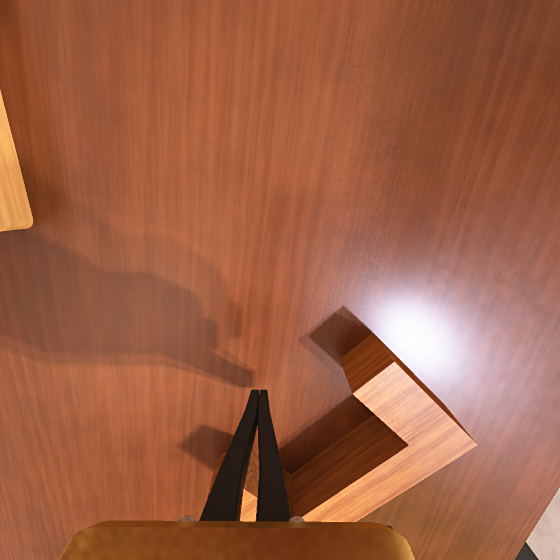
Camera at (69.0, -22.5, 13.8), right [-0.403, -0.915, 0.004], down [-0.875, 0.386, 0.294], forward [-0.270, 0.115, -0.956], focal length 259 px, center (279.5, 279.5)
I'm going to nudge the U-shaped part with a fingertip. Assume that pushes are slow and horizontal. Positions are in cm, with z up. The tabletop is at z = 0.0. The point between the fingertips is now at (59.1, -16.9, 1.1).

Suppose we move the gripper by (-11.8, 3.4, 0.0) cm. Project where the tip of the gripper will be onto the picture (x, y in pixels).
(285, 533)

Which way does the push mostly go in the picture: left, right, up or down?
down

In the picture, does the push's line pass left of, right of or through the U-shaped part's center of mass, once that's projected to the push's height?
Left of it

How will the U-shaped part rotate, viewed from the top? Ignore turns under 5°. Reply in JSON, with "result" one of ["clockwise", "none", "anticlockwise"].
{"result": "anticlockwise"}

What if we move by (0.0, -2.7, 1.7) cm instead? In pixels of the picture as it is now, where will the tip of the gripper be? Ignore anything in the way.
(304, 403)
